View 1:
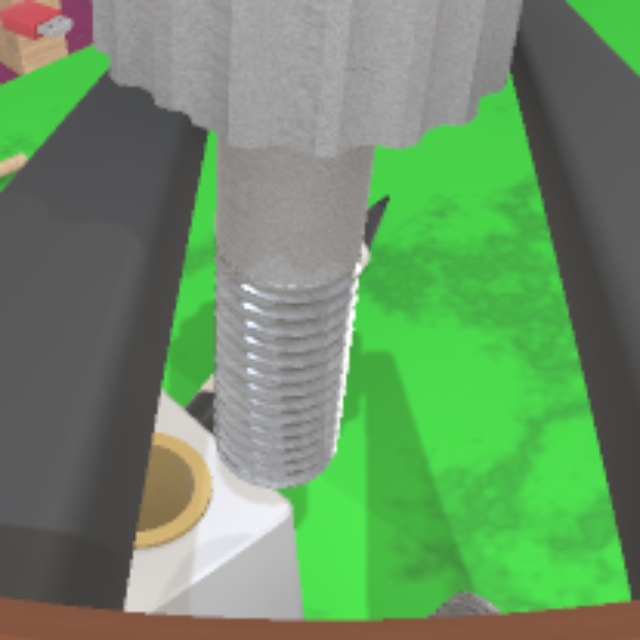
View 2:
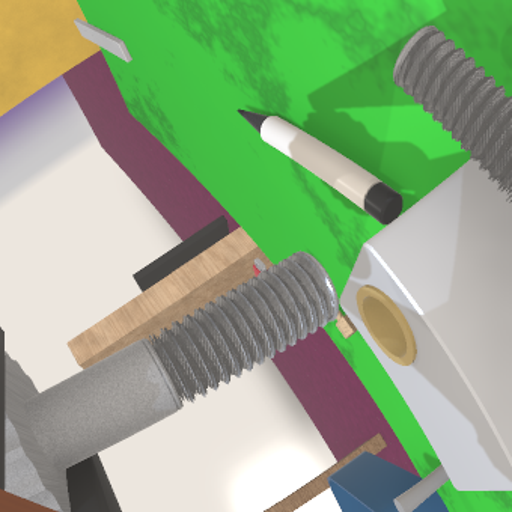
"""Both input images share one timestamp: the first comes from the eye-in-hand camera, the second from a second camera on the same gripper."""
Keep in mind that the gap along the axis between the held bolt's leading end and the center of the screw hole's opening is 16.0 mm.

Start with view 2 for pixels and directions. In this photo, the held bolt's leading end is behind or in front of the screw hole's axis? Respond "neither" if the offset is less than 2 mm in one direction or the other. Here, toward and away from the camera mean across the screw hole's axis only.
In front

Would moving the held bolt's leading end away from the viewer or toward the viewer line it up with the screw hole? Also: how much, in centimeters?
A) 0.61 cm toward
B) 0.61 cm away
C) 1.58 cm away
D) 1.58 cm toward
C

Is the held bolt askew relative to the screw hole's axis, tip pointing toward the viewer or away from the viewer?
Away

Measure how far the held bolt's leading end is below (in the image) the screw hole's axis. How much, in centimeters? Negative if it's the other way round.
-1.97

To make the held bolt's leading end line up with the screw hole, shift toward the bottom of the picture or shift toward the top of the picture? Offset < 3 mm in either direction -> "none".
Down
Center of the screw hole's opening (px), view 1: [137, 486]
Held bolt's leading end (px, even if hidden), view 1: [275, 442]
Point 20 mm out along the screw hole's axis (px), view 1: [118, 415]
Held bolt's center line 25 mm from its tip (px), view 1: [281, 342]
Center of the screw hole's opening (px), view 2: [384, 327]
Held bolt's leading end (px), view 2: [317, 284]
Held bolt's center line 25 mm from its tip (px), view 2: [236, 332]
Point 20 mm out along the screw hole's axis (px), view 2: [332, 366]
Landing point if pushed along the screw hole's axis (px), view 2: [361, 252]
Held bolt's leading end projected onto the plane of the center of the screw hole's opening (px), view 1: [281, 498]
